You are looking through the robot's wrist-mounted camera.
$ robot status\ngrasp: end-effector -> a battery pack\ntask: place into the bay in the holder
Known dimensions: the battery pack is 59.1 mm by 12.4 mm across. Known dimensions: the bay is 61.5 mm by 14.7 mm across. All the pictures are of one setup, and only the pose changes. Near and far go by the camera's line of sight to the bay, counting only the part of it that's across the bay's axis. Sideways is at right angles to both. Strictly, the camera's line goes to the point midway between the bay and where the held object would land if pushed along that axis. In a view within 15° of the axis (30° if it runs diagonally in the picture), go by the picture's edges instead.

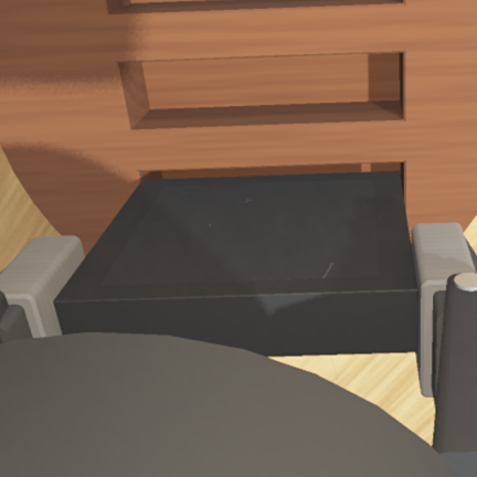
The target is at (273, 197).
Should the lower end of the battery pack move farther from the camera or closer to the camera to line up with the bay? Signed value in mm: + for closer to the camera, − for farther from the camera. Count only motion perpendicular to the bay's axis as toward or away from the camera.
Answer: 0.0
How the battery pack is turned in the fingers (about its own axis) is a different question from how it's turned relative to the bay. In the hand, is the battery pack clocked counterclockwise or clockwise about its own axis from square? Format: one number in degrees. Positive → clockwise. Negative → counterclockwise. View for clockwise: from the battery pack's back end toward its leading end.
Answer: 0
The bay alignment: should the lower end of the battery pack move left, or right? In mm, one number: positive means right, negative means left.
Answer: 0.0
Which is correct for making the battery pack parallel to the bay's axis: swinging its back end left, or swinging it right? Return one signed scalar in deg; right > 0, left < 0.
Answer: 0
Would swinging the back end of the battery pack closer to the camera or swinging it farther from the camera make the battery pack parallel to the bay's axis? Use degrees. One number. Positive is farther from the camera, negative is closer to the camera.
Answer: 0

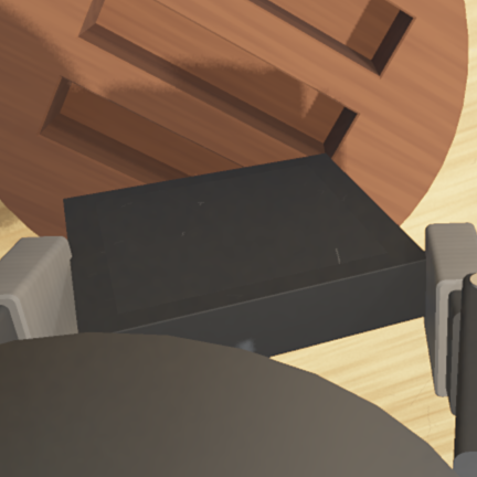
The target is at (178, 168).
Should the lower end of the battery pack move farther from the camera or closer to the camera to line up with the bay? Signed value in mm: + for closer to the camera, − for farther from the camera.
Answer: +1.4
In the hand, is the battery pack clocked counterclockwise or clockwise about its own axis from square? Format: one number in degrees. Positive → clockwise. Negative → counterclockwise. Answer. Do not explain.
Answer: +1
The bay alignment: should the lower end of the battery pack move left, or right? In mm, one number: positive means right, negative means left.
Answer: -7.6
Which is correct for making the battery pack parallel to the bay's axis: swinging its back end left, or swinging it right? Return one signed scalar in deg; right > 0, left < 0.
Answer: -16

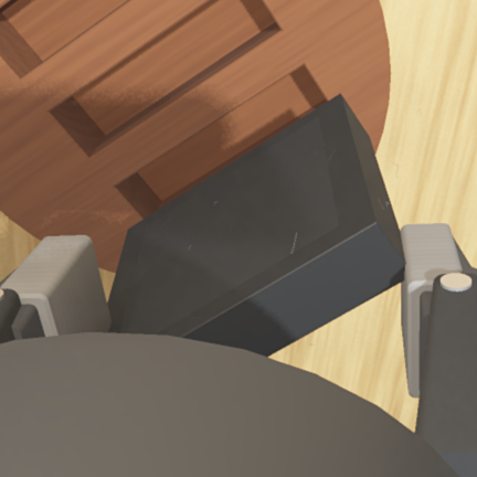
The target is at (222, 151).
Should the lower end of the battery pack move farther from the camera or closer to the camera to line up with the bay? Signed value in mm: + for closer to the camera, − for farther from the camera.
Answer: -5.5
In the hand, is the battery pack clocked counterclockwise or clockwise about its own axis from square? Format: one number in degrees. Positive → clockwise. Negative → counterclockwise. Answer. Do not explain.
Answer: -29
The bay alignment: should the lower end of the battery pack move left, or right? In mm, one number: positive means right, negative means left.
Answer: -7.5
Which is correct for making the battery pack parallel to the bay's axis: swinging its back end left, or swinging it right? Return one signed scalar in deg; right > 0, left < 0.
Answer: -5
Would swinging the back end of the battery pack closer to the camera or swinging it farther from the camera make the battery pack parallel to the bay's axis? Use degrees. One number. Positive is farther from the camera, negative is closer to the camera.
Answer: -2

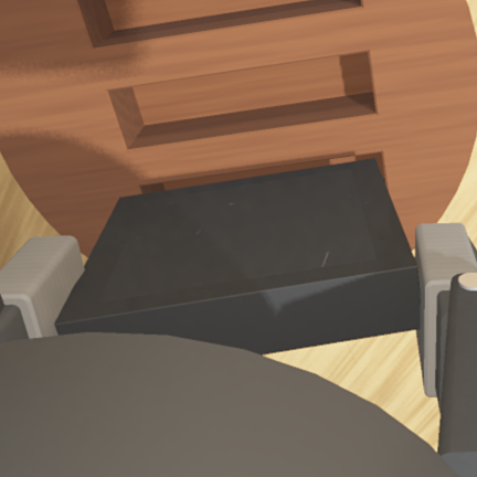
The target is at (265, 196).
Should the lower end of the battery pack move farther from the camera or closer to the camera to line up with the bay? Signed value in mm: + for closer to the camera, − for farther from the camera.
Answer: -4.7
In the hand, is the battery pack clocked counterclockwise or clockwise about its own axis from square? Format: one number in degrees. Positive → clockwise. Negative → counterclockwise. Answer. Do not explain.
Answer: -5
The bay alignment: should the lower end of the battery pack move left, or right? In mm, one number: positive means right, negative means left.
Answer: +2.5
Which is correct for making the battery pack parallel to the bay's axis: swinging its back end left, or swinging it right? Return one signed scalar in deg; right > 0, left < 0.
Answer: -4
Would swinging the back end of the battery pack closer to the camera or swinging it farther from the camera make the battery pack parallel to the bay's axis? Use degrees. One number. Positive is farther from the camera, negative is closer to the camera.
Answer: +5

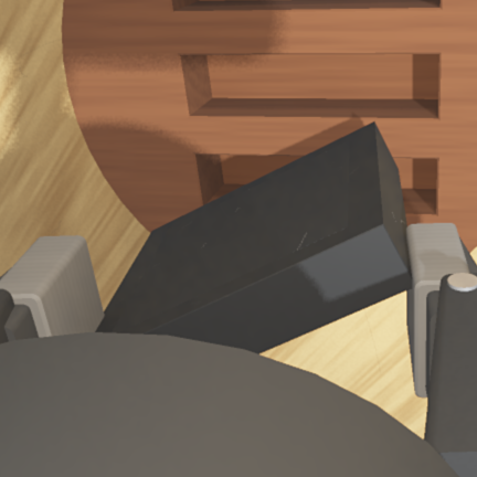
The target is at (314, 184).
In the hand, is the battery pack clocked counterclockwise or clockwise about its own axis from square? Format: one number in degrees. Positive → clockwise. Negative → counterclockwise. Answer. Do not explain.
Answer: -25
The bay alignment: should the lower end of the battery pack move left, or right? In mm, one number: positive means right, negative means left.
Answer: +6.7
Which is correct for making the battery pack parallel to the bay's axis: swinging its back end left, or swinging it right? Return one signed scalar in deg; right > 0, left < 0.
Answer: -8
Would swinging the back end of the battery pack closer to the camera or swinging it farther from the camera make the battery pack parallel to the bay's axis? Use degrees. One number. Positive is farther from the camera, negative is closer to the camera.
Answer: +5

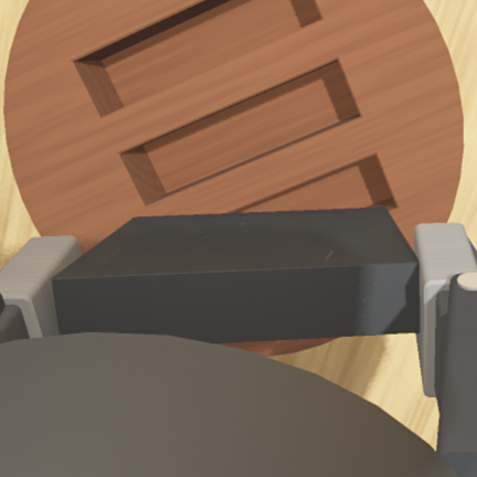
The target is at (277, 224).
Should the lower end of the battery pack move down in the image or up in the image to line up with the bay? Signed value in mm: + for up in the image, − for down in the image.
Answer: -1.0
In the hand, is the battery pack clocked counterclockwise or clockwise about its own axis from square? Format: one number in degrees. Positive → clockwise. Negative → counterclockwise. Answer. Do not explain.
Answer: 0
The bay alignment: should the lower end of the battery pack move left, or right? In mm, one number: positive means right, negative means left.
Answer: +0.4
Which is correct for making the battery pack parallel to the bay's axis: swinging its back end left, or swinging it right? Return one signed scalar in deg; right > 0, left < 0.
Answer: -8
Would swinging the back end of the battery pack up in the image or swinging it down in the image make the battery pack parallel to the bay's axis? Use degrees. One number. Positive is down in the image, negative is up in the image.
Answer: +3

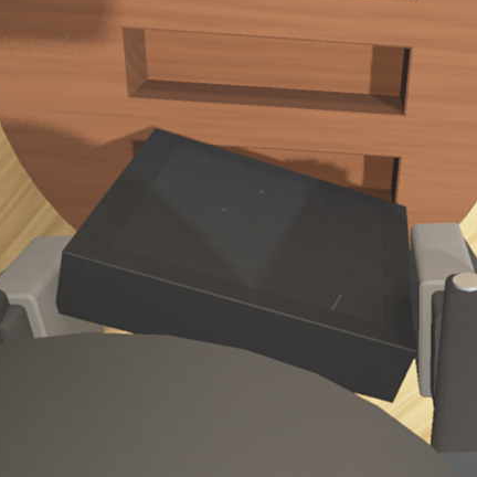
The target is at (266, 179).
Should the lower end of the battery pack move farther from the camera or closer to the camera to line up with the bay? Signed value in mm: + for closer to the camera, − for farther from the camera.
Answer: +0.8
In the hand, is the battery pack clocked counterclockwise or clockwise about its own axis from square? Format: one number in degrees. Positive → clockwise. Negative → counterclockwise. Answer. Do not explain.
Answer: +20
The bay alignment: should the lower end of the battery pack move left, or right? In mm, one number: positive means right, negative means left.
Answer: -3.2
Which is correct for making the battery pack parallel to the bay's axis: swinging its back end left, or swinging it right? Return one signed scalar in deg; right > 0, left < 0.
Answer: 0
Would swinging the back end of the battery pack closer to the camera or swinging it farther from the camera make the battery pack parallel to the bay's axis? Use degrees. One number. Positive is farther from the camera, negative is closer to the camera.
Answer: -4

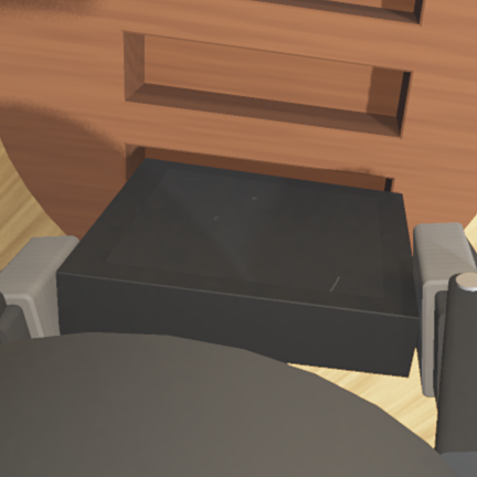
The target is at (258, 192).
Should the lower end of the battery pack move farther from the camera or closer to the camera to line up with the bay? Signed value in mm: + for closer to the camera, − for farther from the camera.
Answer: +0.4
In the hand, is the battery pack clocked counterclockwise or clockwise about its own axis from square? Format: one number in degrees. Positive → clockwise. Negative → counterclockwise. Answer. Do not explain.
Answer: +11
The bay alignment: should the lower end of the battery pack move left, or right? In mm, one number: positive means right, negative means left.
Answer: -3.9
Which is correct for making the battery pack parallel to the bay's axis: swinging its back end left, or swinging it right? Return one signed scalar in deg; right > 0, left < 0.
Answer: 0
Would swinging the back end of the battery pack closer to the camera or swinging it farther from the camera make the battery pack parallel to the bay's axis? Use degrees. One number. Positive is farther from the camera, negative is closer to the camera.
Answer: 0
